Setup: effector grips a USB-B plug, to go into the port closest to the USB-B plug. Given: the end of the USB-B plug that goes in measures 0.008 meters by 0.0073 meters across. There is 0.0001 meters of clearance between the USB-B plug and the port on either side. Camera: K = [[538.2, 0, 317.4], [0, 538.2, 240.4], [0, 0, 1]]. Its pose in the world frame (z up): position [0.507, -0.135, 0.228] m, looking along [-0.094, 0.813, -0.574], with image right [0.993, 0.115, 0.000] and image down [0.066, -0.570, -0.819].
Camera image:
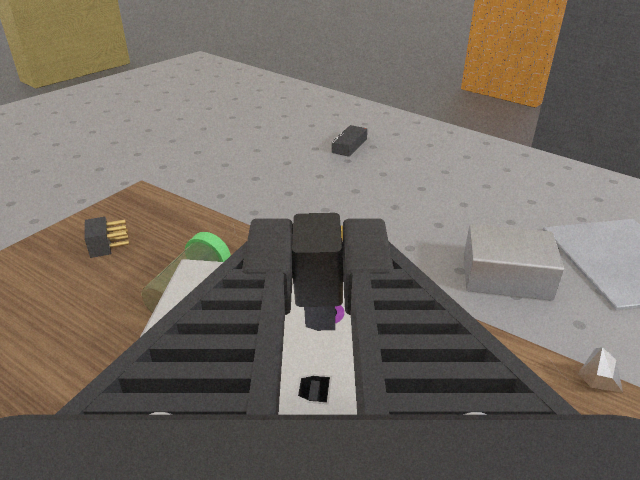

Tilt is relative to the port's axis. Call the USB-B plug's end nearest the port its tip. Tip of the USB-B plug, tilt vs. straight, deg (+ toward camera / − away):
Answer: -9°
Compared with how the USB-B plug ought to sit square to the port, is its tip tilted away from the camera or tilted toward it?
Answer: Away from the camera
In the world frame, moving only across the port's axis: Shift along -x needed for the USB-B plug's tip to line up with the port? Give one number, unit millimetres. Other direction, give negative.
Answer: 0.9
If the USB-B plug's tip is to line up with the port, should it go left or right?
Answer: left
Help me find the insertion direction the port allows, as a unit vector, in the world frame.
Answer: [0.00, 0.00, -1.00]
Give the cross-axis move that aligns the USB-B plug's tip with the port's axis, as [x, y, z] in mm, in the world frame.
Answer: [-0.9, -6.3, 0.0]
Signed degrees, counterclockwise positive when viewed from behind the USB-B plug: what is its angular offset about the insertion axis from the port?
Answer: +7
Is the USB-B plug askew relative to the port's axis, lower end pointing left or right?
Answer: right
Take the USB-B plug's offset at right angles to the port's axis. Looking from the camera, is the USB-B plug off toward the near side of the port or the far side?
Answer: Far side
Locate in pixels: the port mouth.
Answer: (313, 388)
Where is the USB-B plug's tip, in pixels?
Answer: (320, 318)
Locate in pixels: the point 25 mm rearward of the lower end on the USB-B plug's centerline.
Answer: (317, 246)
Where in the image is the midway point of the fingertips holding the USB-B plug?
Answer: (317, 239)
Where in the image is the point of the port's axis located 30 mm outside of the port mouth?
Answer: (313, 301)
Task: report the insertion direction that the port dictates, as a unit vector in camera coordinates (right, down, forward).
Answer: [0.00, 0.82, 0.57]
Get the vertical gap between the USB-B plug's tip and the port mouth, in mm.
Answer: 19.0 mm
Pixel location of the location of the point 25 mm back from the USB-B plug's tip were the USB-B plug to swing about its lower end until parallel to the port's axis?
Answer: (320, 235)
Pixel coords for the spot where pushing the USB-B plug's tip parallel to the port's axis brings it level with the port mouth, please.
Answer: (320, 370)
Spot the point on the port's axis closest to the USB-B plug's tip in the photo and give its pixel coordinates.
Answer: (313, 335)
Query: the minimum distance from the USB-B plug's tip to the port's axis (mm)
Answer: 6.3 mm
